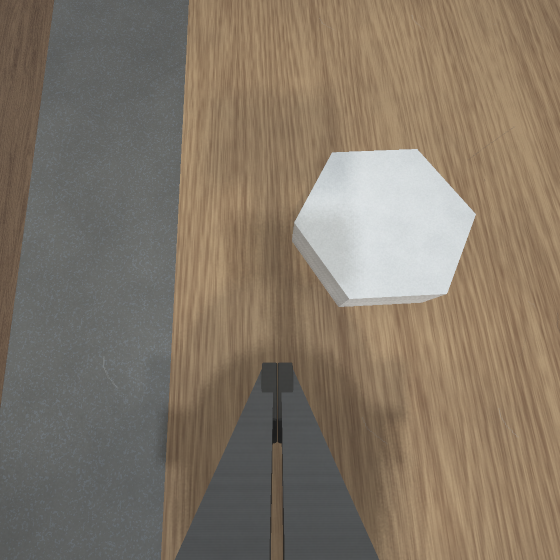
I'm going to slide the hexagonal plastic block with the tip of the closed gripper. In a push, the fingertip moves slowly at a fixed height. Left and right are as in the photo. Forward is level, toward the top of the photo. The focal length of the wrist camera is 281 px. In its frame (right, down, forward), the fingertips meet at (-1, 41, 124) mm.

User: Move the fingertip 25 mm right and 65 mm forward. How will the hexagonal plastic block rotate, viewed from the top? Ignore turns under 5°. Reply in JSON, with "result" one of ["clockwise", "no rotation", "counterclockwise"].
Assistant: {"result": "clockwise"}
